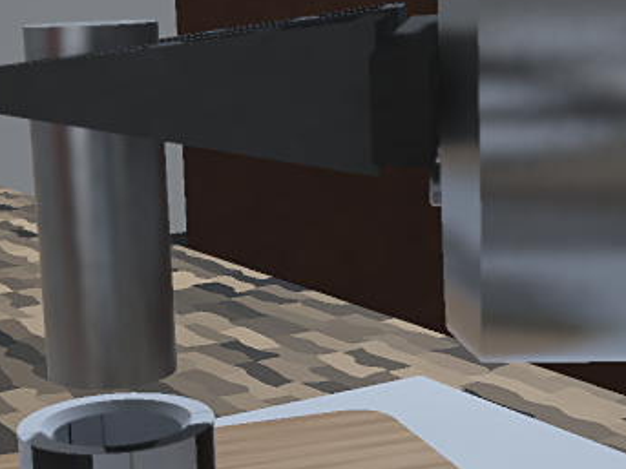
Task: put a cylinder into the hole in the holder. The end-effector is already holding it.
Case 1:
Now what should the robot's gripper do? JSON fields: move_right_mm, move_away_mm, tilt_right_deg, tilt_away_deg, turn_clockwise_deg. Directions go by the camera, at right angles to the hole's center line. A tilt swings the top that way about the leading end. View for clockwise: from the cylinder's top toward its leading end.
{"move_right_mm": 0.1, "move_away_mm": 0.1, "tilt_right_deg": 0, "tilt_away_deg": 0, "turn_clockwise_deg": 0}

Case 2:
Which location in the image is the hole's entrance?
(116,421)

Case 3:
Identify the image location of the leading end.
(113,371)

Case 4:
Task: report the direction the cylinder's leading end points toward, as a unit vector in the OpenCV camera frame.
[0.04, 0.98, 0.18]

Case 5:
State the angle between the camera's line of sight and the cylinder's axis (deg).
74.4°

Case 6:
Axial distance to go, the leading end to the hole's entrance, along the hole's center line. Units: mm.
7.0 mm

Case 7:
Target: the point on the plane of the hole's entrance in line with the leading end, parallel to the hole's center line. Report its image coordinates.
(116,421)
